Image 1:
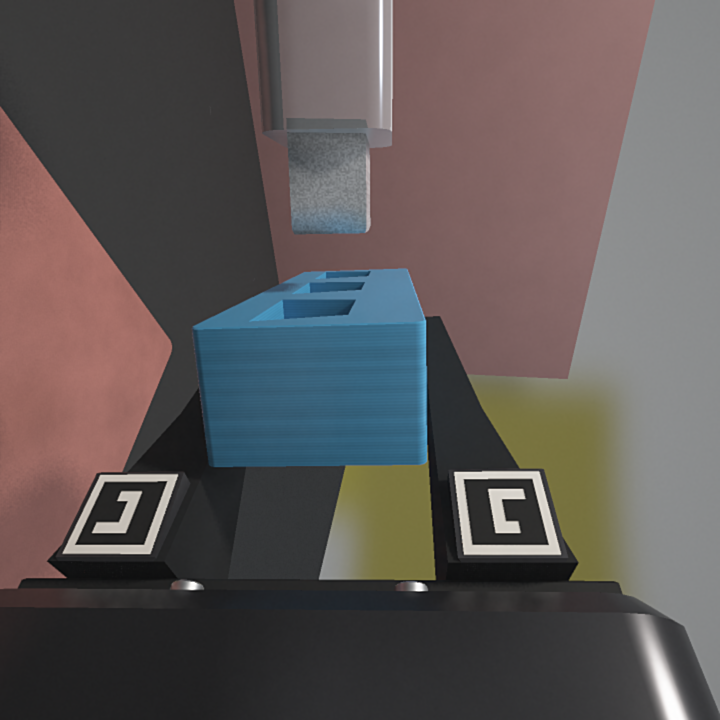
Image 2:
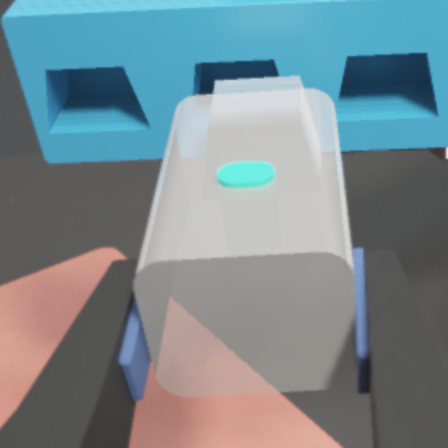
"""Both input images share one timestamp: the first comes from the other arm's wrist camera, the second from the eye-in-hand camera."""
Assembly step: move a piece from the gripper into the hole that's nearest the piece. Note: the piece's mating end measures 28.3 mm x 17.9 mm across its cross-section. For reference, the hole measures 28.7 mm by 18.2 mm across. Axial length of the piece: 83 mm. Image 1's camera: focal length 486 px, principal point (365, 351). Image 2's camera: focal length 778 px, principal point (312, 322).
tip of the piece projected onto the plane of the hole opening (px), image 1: (338, 289)
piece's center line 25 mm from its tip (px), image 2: (258, 160)

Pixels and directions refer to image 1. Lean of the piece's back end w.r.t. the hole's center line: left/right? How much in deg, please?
1.4 degrees right

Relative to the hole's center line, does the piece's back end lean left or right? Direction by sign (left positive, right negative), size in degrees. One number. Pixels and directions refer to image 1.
-1.4
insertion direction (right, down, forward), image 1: [0.04, 0.97, 0.24]
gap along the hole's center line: 15 mm
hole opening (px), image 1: (332, 286)
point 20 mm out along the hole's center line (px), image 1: (328, 215)
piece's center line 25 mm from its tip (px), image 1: (332, 130)
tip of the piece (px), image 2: (261, 111)

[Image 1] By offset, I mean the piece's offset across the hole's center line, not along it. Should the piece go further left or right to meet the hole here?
left

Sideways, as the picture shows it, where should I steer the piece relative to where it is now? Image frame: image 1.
Further left
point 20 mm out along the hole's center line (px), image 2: (232, 130)
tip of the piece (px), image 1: (335, 231)

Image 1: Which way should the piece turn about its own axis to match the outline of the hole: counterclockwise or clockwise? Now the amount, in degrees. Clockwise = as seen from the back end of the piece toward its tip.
0.0 degrees
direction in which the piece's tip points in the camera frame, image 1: [0.01, 0.96, 0.28]
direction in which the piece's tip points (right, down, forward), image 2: [-0.03, -0.65, 0.76]
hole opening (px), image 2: (238, 94)

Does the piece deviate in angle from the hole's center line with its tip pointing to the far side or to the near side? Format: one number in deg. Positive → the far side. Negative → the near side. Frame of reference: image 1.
2.2

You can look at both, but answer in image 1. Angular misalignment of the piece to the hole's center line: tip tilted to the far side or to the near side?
far side

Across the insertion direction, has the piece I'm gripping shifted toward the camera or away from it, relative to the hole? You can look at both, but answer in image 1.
It has shifted toward the camera.

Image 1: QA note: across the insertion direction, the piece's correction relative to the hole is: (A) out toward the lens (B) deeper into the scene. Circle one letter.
B
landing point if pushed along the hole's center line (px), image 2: (264, 83)

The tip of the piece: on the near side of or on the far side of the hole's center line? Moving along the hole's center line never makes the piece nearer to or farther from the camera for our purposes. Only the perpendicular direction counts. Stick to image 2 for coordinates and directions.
near side

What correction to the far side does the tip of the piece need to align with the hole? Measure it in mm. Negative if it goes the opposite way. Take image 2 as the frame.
4
